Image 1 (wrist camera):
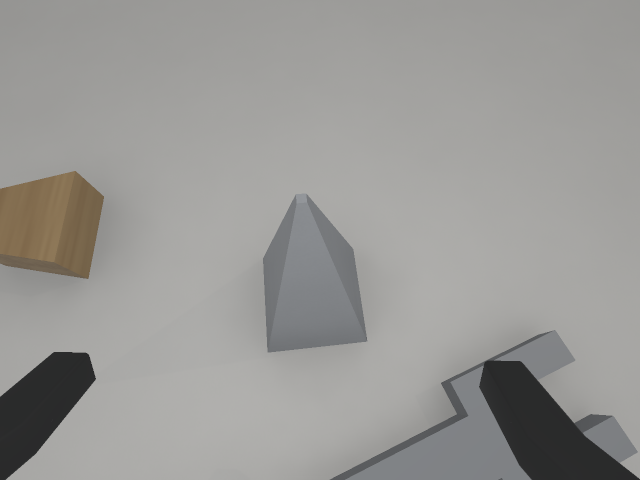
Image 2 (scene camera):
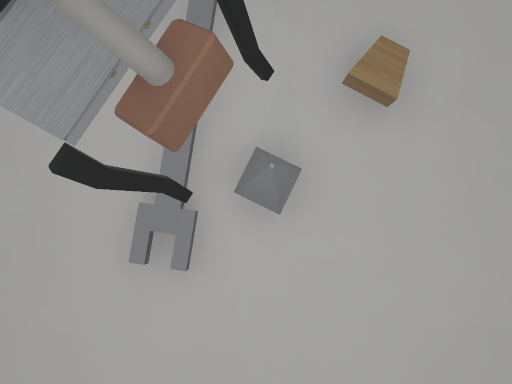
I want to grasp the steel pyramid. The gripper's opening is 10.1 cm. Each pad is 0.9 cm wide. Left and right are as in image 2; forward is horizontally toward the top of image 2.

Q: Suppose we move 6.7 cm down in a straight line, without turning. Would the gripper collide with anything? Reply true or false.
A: false
